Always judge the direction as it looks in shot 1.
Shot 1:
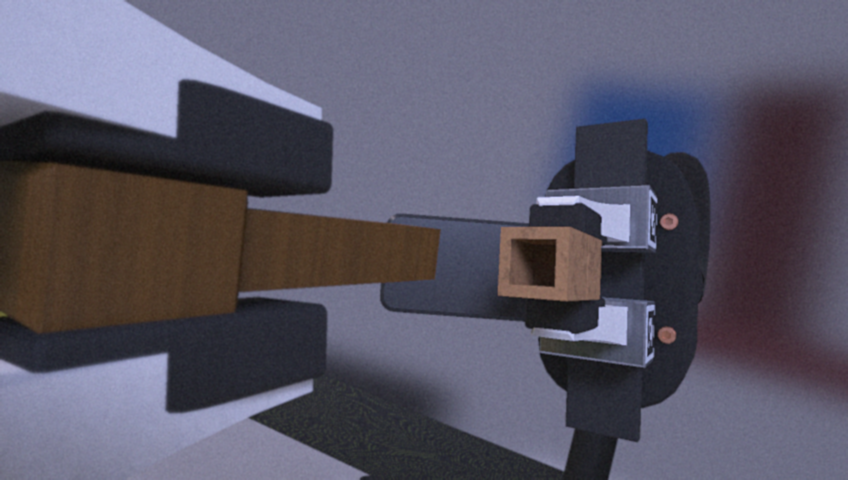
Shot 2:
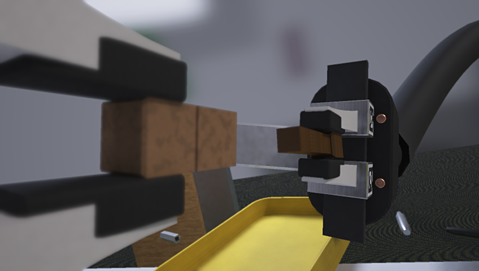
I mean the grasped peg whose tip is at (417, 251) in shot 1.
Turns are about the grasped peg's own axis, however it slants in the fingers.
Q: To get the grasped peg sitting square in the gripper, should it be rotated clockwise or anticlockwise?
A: Anticlockwise

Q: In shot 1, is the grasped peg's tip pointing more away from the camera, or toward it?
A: Away
